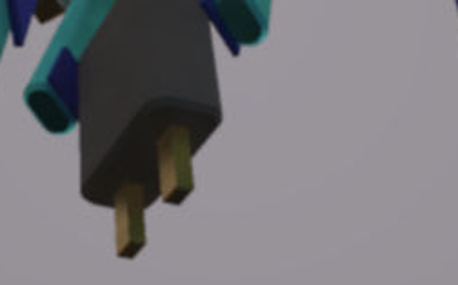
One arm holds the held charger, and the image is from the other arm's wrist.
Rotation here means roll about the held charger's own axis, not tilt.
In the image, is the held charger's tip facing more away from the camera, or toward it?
toward
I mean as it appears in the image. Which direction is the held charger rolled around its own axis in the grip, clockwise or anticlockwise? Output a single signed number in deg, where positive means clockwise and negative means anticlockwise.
-31
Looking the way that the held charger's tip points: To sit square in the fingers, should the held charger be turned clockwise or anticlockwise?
anticlockwise
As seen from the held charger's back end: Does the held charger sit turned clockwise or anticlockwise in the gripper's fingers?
clockwise
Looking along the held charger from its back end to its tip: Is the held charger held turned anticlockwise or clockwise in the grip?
clockwise
